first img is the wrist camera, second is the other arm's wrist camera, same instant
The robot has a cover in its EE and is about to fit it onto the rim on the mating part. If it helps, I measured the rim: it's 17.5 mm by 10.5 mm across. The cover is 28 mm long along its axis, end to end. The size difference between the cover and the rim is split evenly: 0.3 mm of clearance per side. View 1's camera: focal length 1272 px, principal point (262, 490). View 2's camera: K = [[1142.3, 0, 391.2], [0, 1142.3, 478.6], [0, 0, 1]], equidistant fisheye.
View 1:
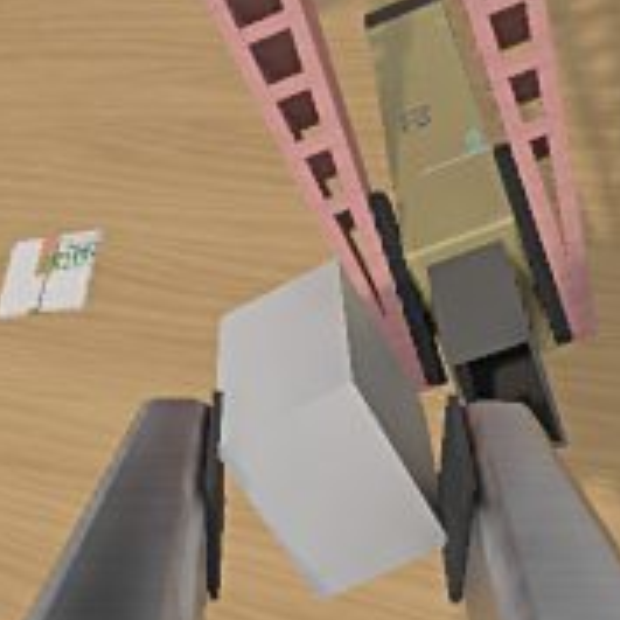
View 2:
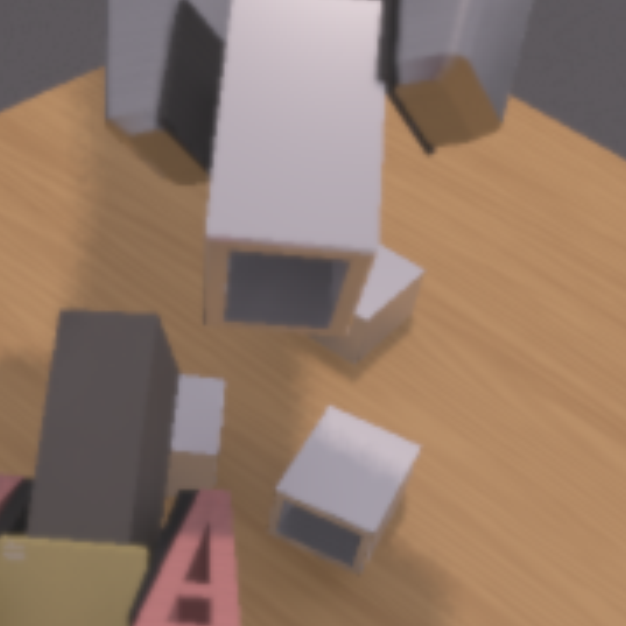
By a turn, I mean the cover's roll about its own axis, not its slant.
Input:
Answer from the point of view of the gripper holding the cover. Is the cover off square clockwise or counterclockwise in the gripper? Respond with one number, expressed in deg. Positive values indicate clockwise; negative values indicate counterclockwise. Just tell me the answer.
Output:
-30
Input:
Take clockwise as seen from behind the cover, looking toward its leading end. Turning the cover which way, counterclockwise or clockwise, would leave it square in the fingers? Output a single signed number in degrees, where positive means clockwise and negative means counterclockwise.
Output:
+30
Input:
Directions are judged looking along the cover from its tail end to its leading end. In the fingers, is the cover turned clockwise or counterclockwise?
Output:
Counterclockwise
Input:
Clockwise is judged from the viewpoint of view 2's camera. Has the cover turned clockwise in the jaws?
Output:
Yes
